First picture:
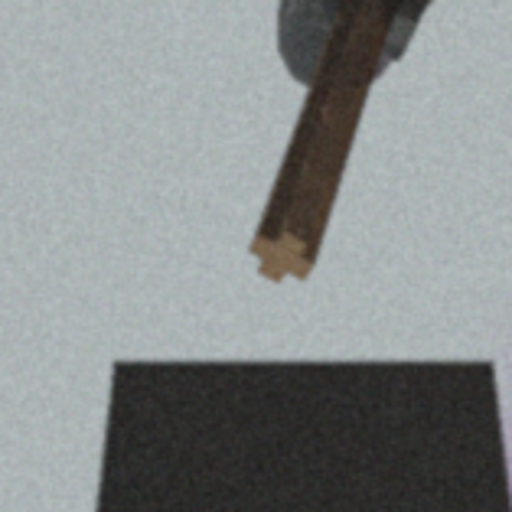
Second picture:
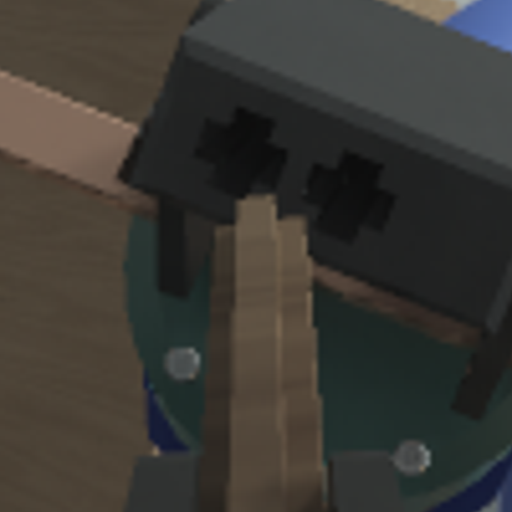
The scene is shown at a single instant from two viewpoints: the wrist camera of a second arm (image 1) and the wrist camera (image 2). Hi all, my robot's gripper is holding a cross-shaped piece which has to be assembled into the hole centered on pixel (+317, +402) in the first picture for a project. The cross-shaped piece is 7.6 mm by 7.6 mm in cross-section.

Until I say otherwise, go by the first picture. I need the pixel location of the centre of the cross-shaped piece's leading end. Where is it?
(281,258)
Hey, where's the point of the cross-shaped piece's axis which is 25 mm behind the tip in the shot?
(321,141)
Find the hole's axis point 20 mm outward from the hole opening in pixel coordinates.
(315,277)
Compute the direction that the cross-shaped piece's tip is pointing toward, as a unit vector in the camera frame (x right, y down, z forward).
[-0.13, 0.71, -0.69]
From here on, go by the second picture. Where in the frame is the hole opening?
(348,197)
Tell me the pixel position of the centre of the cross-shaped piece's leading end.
(261,239)
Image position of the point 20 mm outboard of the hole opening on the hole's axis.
(310,253)
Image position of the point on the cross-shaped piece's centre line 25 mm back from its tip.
(262,339)
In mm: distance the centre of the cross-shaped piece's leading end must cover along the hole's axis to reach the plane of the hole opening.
24 mm
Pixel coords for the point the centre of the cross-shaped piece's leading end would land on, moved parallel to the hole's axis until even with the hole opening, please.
(312,173)
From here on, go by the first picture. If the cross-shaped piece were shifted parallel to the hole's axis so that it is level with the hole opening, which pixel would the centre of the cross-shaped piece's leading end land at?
(279,408)
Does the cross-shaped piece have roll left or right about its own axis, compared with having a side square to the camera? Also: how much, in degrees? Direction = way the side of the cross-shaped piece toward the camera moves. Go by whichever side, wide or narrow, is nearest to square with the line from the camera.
12.0° right
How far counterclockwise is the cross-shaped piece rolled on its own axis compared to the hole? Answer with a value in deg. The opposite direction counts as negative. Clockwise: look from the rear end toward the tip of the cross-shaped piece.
27.2
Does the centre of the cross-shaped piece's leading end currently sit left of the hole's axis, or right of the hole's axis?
Left
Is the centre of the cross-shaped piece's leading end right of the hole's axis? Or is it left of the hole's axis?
Left
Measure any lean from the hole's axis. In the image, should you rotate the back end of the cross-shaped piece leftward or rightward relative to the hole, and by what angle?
Leftward, 11.6°
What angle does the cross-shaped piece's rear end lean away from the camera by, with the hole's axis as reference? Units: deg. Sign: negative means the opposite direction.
2.1
